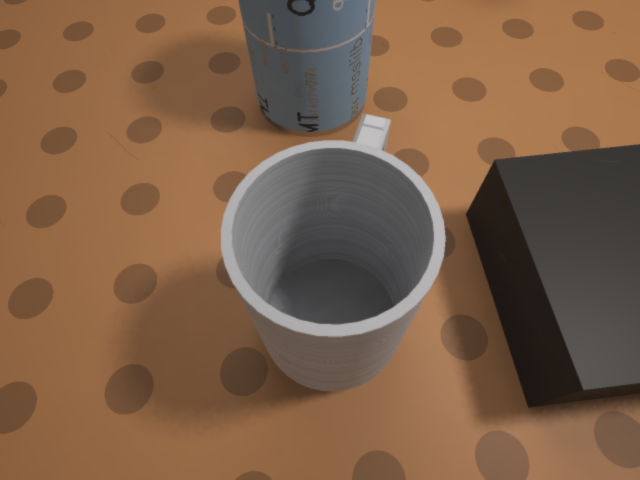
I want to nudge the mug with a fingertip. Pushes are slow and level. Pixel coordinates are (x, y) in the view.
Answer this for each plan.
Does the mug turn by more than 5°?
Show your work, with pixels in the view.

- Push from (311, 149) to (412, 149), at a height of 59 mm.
Center of mass: (335, 275)
Looking along the push, its line passes 55 mm left of the center of mass.
Pushing on the left turns it clockwise.
Answer: Yes
